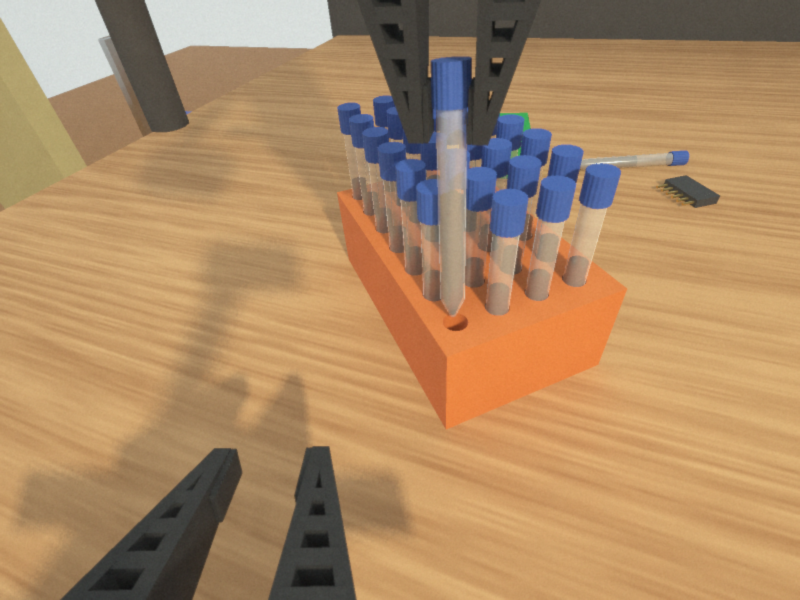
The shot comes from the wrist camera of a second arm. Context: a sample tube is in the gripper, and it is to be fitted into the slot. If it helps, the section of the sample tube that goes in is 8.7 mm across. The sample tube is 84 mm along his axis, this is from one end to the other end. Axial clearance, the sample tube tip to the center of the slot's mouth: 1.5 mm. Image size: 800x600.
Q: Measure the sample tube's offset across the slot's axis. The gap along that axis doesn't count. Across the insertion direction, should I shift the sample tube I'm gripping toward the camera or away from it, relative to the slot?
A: I should shift it toward the camera.
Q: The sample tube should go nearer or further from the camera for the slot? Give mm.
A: Nearer, 2 mm.
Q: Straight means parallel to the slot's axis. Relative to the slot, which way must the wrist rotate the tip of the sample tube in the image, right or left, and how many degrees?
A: Left, 2 degrees
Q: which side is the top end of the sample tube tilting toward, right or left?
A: left
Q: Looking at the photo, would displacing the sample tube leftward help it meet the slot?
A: No
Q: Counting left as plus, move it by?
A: -1 mm
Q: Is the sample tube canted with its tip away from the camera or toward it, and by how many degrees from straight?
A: Tip toward the camera, 7°
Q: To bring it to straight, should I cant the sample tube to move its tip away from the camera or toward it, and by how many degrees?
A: Tip away from the camera, 7°
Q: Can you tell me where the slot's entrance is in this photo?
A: (455, 322)
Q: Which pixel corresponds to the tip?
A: (452, 315)
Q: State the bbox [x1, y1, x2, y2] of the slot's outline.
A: [442, 313, 468, 331]
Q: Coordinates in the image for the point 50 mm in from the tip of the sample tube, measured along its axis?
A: (451, 185)
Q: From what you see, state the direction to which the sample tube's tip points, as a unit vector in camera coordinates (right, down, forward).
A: [0.08, 0.81, 0.57]
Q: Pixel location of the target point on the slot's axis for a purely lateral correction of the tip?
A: (455, 319)
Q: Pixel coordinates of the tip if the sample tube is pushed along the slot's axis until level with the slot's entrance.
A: (452, 318)
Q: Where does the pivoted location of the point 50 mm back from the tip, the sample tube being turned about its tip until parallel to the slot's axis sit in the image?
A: (456, 194)
